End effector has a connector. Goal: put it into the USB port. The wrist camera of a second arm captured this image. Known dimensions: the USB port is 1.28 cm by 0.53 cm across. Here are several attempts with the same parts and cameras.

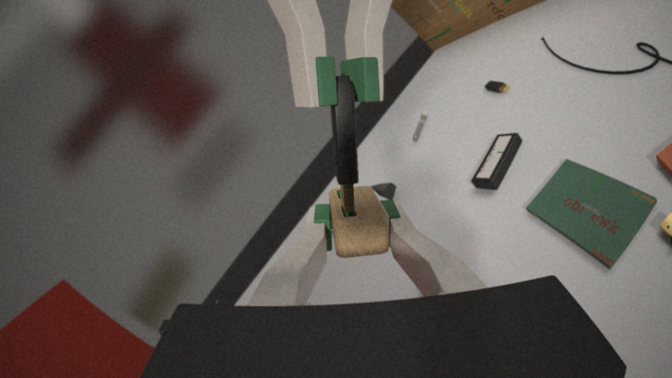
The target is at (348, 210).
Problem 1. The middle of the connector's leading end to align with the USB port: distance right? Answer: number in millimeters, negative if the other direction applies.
0.1

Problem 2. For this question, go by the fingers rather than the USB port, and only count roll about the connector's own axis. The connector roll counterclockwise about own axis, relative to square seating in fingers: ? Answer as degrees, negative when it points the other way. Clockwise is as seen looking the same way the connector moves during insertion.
-28

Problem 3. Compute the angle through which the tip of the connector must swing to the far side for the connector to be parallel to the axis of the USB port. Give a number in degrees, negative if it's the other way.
0

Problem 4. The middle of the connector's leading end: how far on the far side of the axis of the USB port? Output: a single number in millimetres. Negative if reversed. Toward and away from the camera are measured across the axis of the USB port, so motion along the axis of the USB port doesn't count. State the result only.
0.0

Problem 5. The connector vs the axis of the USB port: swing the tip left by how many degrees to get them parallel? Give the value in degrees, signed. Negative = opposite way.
0
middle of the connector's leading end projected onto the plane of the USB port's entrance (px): (348, 210)
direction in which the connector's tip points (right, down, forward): [0.07, 0.94, 0.34]

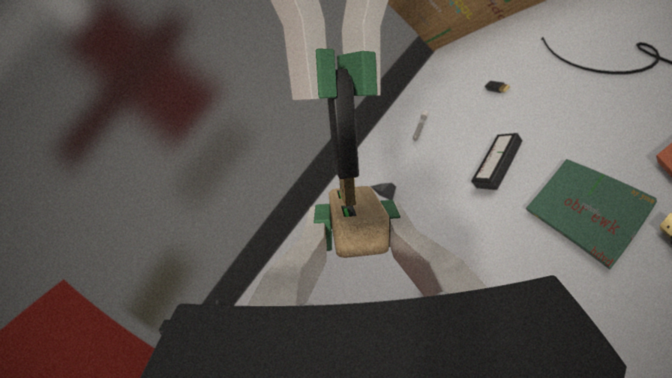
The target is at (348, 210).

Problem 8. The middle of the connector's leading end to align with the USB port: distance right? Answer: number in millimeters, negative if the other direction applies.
0.0

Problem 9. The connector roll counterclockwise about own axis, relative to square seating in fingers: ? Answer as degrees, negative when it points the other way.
-28

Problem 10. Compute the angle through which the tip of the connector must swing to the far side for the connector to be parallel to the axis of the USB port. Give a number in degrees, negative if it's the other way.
-1

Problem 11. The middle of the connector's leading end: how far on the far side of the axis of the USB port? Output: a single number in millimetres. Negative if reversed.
0.0

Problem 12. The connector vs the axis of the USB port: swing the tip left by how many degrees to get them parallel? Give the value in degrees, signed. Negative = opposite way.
1
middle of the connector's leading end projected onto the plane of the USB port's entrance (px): (348, 210)
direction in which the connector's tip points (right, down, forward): [0.09, 0.93, 0.35]

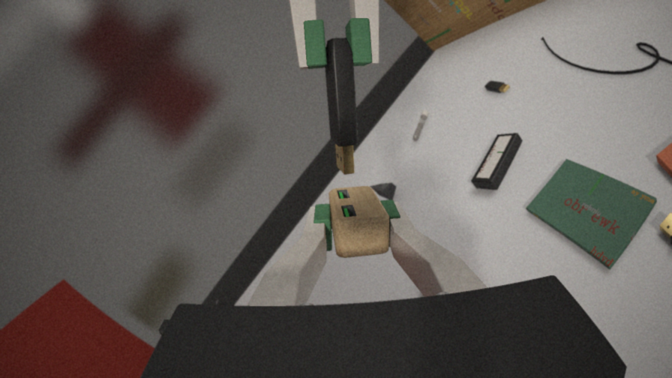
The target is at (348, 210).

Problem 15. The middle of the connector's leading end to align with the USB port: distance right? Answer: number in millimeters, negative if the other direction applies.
0.3

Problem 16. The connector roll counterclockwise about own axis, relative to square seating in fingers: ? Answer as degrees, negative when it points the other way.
8

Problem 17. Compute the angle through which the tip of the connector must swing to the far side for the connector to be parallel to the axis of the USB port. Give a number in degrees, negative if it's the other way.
-3

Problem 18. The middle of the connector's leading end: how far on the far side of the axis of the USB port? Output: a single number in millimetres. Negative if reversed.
3.9

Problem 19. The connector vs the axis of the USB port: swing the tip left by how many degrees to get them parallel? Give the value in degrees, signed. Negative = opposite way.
0
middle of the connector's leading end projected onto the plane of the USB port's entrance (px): (347, 207)
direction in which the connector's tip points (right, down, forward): [0.07, 0.92, 0.39]

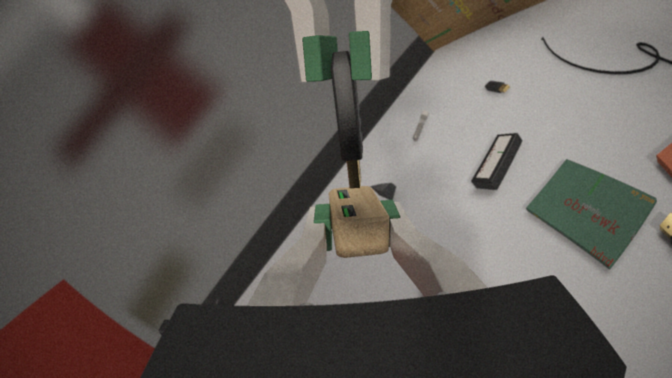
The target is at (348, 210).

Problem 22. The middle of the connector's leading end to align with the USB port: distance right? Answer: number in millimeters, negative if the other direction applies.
-3.5

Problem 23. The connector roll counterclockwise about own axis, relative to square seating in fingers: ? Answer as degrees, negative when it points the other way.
19

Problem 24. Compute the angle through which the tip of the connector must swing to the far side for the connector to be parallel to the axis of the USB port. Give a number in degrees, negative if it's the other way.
-4

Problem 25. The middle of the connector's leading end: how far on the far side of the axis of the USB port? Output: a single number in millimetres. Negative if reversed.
2.1

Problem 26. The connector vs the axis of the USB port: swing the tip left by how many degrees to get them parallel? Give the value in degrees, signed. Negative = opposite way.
3
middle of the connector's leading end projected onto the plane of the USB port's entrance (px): (356, 208)
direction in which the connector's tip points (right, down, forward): [0.12, 0.91, 0.39]

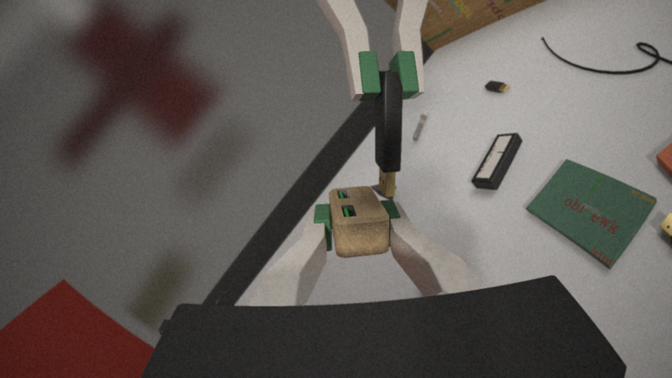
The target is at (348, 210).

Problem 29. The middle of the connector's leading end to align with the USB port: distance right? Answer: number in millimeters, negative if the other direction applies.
-16.9

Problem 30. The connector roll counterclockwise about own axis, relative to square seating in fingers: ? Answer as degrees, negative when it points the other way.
2

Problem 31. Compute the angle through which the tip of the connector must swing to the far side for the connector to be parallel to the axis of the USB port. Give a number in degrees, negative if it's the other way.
-5

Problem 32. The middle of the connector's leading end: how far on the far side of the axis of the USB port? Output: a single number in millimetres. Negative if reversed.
12.5

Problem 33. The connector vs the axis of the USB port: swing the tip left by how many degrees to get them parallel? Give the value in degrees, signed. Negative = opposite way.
-2
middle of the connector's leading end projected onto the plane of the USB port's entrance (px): (386, 198)
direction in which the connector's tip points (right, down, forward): [0.04, 0.91, 0.42]

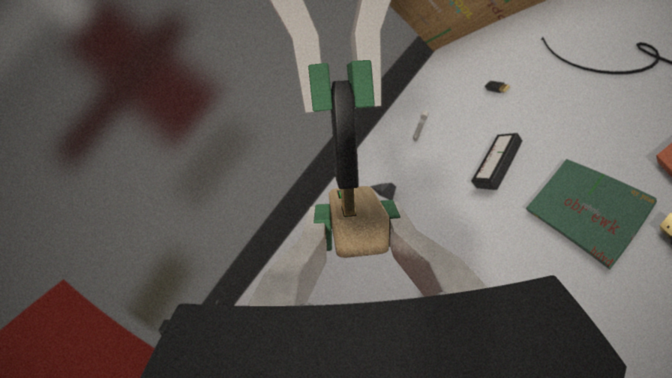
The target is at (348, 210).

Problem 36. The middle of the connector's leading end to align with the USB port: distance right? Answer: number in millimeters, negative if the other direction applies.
0.1

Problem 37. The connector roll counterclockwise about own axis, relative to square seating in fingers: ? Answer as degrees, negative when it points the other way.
0

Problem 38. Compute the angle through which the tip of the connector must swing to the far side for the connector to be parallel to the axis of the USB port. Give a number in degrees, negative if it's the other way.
0

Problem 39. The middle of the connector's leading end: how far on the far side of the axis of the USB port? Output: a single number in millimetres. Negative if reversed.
-0.1

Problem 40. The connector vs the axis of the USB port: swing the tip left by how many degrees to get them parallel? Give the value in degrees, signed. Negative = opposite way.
0
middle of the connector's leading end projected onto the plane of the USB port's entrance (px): (348, 210)
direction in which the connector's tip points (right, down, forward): [0.07, 0.94, 0.34]

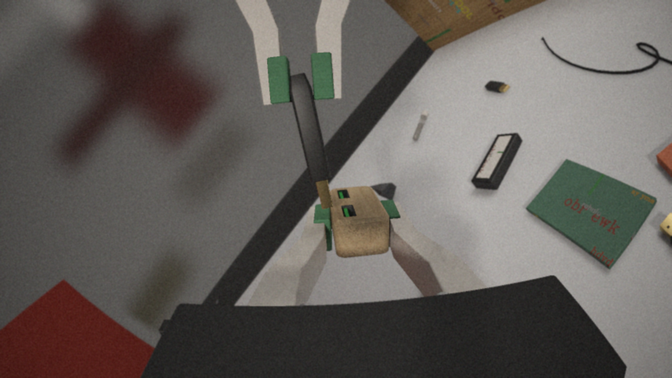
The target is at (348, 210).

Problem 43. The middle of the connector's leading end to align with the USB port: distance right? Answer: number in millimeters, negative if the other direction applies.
8.8

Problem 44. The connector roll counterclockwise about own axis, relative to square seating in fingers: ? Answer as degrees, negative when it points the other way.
0

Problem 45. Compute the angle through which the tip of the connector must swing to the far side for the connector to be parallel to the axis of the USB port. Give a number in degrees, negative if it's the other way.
0

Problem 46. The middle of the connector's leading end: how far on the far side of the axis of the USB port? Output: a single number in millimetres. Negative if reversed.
-0.5

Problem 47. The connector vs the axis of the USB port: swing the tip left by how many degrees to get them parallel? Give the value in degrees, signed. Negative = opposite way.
8
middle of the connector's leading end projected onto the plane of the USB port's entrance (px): (327, 212)
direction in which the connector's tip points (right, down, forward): [0.21, 0.92, 0.33]

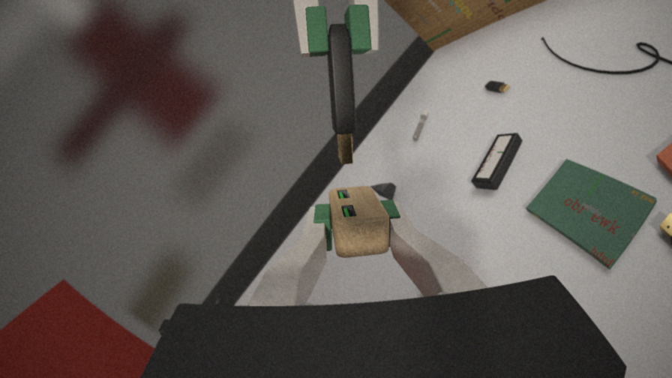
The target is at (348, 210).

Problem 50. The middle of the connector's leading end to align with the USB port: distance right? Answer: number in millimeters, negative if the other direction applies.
0.0

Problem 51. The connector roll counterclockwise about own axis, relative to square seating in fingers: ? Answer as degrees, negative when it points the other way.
0

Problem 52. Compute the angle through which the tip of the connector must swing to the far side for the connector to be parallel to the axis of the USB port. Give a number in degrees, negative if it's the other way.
0

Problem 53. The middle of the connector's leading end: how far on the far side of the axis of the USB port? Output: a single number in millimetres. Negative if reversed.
0.0

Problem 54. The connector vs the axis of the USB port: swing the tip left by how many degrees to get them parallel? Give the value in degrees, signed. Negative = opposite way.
0
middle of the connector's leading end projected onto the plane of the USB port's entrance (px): (348, 210)
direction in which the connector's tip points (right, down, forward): [0.07, 0.94, 0.34]
